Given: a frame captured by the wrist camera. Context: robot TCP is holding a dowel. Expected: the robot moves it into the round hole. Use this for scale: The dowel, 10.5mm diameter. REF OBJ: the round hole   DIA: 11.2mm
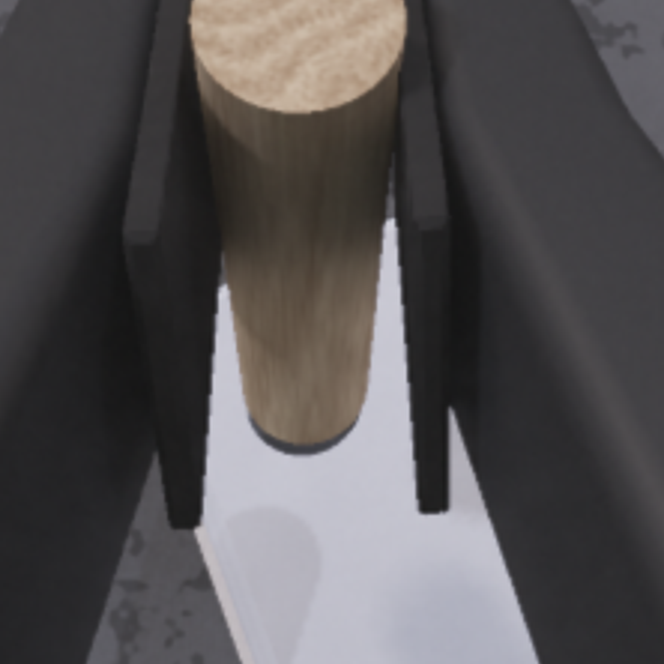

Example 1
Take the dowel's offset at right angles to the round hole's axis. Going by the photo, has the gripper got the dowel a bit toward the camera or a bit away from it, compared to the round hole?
A bit toward the camera, 3.8 mm.

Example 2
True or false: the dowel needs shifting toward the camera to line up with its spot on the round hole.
False

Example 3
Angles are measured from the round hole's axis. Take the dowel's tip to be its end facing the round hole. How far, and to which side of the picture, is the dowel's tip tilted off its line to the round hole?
3° to the left

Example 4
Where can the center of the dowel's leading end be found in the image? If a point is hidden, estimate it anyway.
[305, 381]

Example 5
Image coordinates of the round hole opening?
[303, 397]

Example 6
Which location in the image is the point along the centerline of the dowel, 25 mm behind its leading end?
[303, 269]

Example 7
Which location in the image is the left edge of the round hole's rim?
[245, 408]

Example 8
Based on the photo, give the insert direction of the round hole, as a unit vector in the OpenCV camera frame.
[-0.03, 0.49, 0.87]

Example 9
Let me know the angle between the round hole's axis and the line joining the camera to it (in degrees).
17

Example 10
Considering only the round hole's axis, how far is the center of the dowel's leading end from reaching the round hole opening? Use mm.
16.8 mm

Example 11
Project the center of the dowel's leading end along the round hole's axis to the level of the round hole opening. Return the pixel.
[314, 435]
